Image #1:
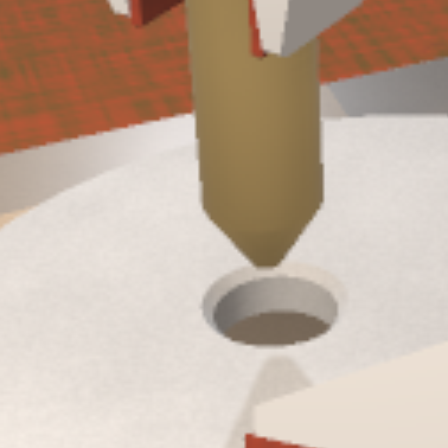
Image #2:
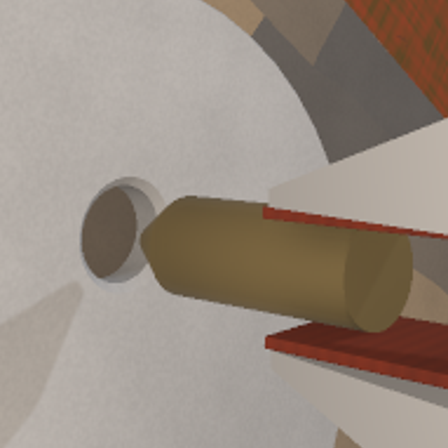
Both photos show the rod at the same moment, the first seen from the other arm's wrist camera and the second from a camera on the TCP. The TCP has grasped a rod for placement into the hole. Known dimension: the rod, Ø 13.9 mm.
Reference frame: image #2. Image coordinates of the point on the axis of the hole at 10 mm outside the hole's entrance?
(170, 240)
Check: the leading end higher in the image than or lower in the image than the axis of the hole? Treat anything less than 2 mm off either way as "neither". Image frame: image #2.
neither
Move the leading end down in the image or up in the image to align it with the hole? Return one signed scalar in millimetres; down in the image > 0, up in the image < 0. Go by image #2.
-0.3
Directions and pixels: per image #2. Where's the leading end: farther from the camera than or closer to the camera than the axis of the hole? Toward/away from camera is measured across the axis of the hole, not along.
Closer
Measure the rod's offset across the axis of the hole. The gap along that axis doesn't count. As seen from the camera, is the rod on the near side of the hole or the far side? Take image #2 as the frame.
near
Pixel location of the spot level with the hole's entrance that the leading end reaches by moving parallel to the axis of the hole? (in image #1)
(269, 307)
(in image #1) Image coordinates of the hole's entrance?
(275, 302)
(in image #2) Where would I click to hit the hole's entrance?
(126, 234)
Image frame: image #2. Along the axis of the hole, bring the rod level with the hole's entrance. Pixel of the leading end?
(120, 235)
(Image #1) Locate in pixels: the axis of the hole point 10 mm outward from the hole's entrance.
(271, 230)
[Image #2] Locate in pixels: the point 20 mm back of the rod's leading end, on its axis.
(245, 253)
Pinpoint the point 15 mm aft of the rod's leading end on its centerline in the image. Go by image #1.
(259, 148)
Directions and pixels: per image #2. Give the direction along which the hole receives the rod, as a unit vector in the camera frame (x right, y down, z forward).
[-0.76, 0.04, 0.64]
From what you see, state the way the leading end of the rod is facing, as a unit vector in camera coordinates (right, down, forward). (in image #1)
[0.03, 0.89, 0.45]
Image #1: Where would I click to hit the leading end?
(266, 260)
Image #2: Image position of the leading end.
(148, 239)
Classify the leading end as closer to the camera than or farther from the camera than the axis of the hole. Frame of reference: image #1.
Closer
